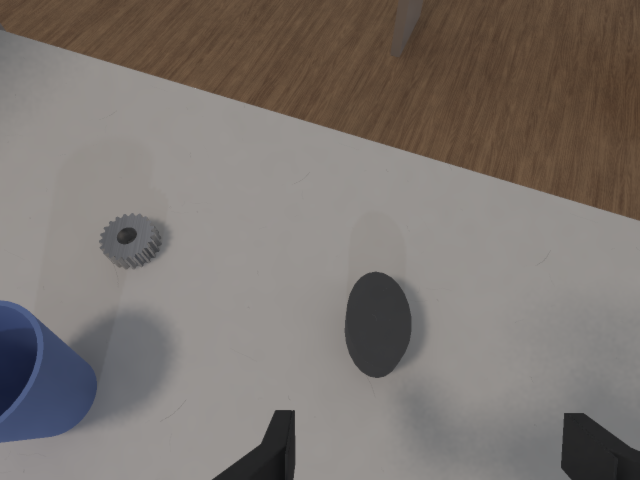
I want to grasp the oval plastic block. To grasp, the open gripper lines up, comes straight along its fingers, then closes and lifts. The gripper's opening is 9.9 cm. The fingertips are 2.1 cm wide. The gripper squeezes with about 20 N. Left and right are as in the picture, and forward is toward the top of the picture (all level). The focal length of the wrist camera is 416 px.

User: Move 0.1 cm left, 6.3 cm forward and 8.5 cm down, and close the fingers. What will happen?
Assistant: The fingers miss it, and close on air.
